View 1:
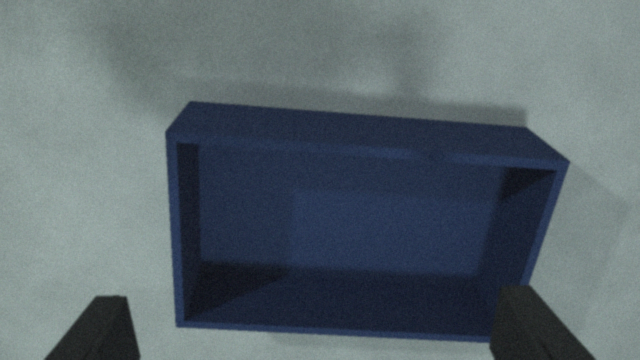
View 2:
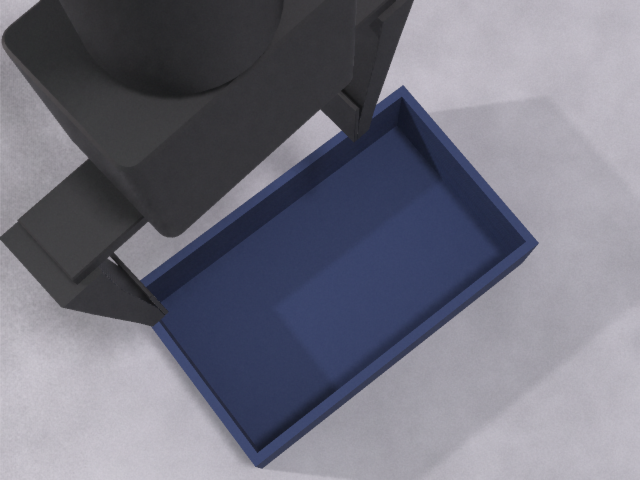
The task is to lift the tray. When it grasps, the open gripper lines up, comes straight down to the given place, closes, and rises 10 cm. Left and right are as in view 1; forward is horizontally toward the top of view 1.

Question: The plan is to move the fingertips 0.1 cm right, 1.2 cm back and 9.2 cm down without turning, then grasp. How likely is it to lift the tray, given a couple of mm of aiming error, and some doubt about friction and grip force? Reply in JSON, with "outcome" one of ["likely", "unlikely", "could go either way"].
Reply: {"outcome": "unlikely"}
